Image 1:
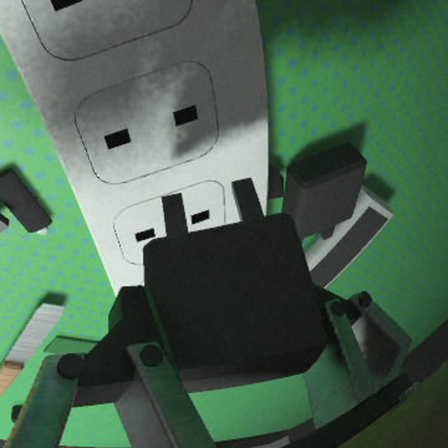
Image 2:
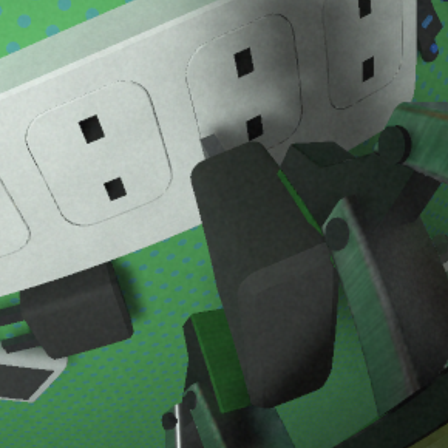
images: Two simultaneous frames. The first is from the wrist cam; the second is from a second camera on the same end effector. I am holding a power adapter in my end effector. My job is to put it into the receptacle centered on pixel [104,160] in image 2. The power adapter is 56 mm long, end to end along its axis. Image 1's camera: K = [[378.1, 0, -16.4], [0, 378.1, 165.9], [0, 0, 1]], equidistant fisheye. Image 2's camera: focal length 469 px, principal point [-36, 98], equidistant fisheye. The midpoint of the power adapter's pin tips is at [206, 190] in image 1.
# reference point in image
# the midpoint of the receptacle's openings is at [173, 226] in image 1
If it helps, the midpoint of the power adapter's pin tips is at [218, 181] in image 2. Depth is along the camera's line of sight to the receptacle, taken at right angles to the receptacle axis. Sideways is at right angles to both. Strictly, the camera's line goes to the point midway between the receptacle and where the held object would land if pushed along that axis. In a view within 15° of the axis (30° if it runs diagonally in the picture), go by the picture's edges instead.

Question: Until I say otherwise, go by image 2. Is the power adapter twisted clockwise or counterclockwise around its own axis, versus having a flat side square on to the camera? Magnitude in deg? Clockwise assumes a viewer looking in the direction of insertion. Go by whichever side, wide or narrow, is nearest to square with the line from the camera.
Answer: Clockwise, 12.0°

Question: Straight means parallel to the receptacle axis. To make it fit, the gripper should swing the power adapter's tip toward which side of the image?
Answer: Left

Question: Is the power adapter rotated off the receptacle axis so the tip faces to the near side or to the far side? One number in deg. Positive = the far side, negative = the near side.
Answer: 10.4

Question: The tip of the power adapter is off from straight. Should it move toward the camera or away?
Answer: toward

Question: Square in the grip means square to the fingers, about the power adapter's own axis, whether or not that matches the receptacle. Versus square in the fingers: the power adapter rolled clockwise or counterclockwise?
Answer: Counterclockwise
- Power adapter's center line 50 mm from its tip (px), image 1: [234, 356]
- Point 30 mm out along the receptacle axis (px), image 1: [195, 292]
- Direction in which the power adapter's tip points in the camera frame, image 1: [0.20, -0.70, 0.69]
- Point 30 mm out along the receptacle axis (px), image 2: [132, 239]
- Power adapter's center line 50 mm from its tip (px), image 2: [286, 324]
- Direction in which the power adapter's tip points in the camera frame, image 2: [0.19, -0.36, 0.92]
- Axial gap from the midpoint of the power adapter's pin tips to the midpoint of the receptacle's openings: 13.6 mm
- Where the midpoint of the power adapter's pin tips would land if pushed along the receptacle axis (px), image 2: [199, 152]
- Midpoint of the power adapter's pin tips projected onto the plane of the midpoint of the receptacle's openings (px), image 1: [192, 163]
